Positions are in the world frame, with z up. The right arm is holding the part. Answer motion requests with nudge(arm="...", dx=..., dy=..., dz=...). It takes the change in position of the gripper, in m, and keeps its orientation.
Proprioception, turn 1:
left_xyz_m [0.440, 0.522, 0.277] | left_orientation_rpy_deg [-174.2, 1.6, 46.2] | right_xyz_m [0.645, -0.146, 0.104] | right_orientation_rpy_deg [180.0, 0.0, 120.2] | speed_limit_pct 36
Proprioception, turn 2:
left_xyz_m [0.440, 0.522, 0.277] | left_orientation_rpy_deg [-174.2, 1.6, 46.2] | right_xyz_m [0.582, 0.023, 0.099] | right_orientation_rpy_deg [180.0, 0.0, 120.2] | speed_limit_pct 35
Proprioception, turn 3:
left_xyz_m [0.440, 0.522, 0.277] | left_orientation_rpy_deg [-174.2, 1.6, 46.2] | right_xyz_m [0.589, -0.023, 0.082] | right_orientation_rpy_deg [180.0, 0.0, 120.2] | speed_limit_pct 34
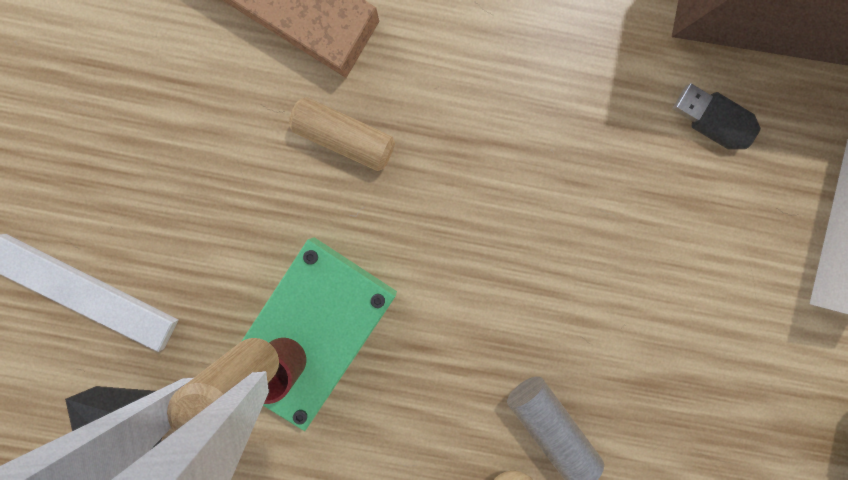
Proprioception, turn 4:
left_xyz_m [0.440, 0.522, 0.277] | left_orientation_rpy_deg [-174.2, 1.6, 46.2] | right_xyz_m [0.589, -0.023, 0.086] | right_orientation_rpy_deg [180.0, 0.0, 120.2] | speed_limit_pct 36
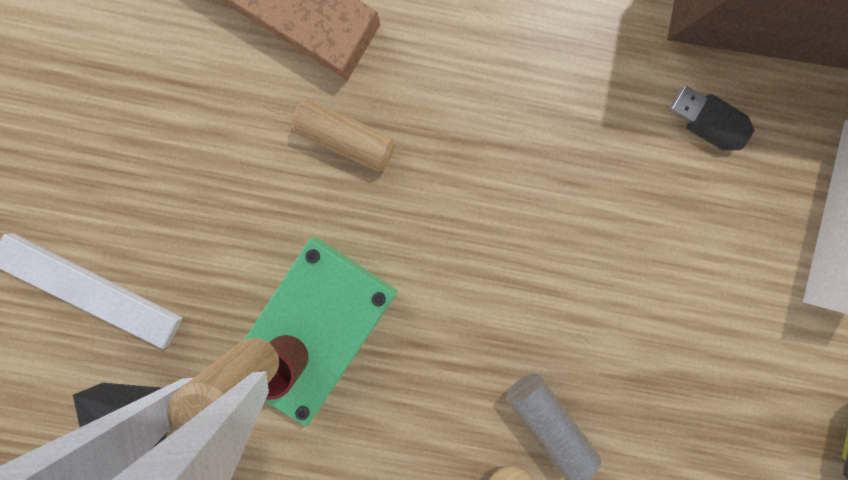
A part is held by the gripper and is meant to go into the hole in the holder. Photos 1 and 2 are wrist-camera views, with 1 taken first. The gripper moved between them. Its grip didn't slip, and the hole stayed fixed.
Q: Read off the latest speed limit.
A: 36%
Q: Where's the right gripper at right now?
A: [0.589, -0.023, 0.086]
